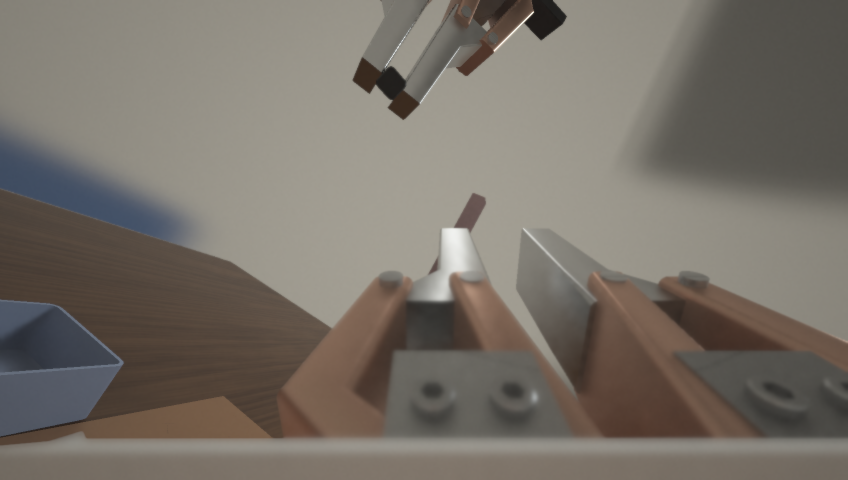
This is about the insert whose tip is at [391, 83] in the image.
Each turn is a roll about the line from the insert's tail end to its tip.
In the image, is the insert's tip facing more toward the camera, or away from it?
toward

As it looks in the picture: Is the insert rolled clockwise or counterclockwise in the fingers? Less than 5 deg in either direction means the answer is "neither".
clockwise

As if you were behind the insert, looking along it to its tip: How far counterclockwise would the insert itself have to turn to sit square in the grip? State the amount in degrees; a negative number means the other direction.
-10.1

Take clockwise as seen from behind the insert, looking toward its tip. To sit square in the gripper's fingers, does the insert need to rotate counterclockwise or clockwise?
clockwise
